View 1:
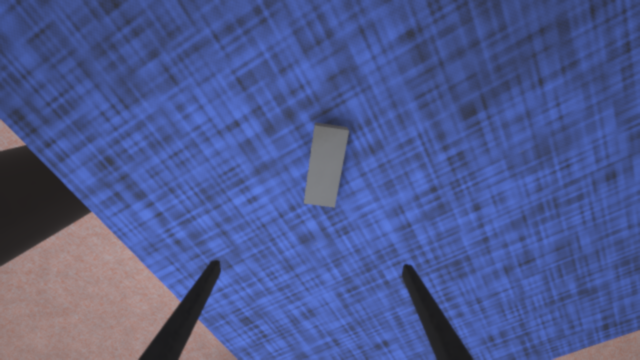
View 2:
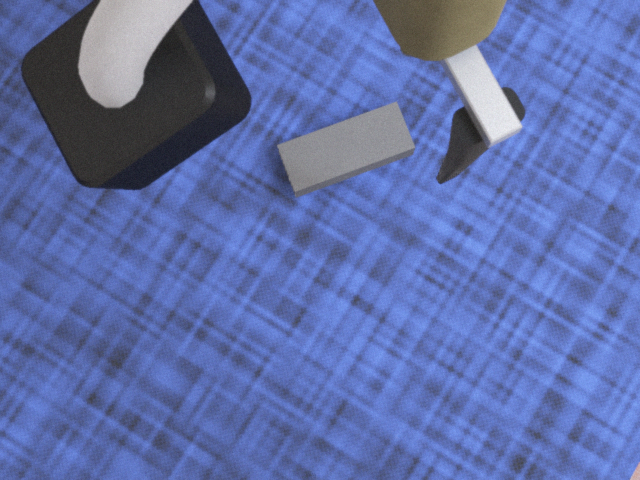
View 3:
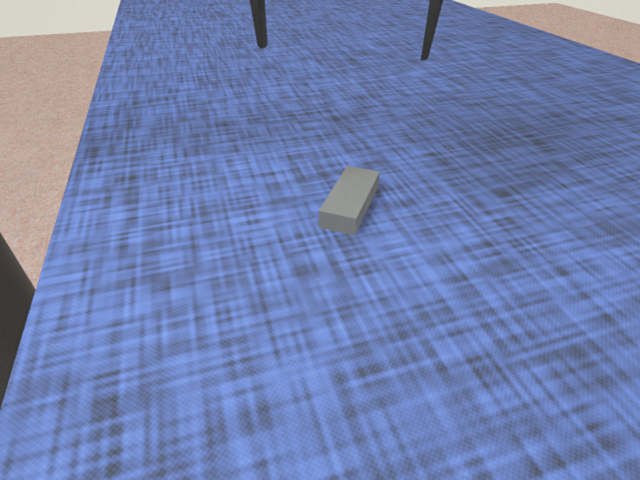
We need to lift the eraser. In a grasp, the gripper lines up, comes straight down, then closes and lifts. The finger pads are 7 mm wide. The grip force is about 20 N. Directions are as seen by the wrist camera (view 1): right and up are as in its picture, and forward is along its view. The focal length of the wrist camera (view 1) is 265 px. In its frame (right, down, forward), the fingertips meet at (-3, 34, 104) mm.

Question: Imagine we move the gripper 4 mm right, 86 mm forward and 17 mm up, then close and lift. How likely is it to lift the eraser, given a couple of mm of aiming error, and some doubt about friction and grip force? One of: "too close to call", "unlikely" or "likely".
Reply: too close to call

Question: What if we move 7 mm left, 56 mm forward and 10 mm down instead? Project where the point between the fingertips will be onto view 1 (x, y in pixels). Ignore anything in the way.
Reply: (302, 254)

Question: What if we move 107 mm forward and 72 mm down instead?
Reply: (316, 314)

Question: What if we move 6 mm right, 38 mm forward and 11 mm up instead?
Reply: (325, 224)

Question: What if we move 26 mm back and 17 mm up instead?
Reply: (309, 240)

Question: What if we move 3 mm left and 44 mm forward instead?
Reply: (309, 242)

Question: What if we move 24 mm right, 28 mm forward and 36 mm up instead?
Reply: (361, 176)

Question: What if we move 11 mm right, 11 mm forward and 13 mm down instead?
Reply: (339, 289)
